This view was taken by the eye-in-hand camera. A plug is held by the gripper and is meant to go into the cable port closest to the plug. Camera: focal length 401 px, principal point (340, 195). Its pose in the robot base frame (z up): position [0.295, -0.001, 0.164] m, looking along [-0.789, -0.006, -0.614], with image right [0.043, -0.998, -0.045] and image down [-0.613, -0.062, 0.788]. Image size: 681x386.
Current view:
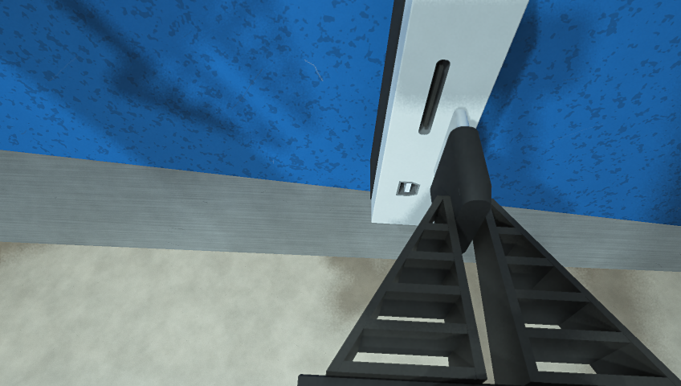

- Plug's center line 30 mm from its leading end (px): (460, 208)
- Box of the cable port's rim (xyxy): [418, 60, 449, 134]
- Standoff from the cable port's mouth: 7.7 mm
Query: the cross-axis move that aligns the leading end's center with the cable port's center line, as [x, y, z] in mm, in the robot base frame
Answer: [13.4, 8.2, 0.0]
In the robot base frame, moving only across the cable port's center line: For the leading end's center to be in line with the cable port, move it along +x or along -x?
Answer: +x
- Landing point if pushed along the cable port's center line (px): (446, 129)
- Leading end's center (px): (448, 143)
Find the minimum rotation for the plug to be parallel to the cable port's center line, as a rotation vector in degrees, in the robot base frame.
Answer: [0, 0, 0]
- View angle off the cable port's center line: 40°
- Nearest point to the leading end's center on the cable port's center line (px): (435, 114)
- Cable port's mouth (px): (432, 100)
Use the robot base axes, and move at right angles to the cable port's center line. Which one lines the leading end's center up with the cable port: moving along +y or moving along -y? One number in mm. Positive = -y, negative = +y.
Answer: -8.2
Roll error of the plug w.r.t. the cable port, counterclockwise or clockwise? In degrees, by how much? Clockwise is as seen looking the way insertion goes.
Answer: 0°
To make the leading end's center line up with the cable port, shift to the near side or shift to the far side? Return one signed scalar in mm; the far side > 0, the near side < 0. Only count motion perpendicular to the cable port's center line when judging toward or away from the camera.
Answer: -15.4
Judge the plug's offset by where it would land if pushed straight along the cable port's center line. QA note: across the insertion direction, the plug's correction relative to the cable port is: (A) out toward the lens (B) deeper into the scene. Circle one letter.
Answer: A
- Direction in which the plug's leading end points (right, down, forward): [0.04, -0.79, 0.61]
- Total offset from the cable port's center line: 15.7 mm
